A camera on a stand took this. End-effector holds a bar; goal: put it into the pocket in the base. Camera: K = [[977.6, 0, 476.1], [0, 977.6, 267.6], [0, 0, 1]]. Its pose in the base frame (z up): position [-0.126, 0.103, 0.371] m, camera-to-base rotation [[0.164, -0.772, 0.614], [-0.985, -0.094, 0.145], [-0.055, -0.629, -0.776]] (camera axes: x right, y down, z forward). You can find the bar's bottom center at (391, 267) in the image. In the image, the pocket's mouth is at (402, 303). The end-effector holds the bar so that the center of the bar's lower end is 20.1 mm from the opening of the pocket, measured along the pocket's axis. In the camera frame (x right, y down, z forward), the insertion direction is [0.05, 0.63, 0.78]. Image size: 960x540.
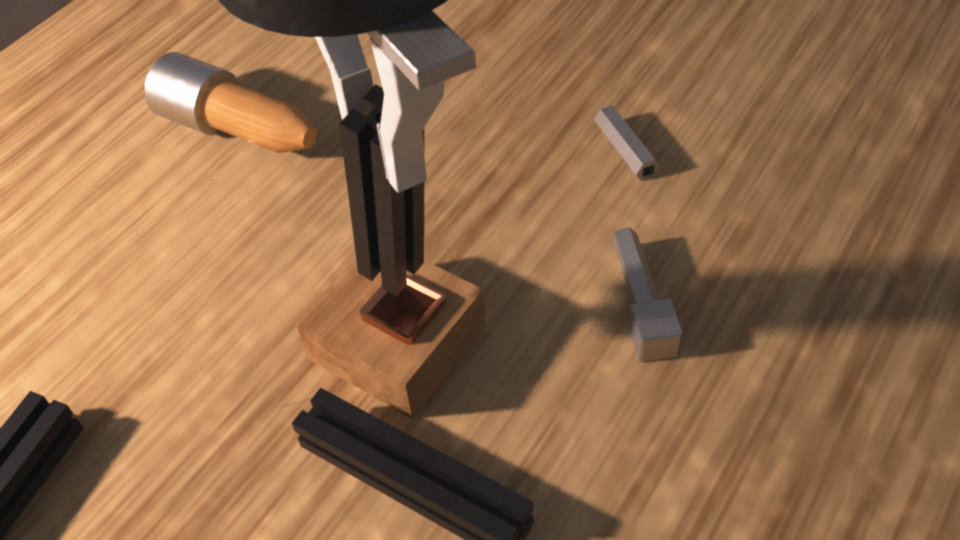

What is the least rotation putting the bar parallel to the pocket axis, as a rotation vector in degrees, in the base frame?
[-8, 10, 0]
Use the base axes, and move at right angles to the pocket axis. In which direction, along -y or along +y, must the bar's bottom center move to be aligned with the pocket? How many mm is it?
-y, 3 mm
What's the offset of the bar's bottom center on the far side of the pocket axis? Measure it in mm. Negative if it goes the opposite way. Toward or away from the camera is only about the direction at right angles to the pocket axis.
4
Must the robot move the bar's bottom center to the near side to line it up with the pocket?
Yes
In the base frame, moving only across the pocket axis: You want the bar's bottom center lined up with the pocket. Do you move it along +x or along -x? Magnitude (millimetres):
-x, 4 mm
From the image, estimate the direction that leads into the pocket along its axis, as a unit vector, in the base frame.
[0.00, 0.00, -1.00]
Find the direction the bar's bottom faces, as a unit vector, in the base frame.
[0.17, 0.13, -0.98]
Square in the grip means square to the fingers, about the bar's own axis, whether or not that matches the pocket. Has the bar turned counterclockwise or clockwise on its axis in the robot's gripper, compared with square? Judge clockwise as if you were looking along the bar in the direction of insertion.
Counterclockwise
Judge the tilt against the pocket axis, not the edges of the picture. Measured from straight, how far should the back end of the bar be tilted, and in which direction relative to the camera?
12°, away from the camera
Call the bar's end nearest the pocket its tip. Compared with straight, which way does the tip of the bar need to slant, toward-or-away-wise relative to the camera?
Toward the camera
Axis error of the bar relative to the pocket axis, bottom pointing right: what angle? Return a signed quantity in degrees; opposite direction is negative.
-4
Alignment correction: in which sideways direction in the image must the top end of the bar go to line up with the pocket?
Left
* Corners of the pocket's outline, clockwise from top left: (397, 277), (436, 297), (407, 330), (368, 309)
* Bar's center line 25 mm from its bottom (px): (389, 237)
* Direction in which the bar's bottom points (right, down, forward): [-0.05, 0.47, 0.88]
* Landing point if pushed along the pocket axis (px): (396, 296)
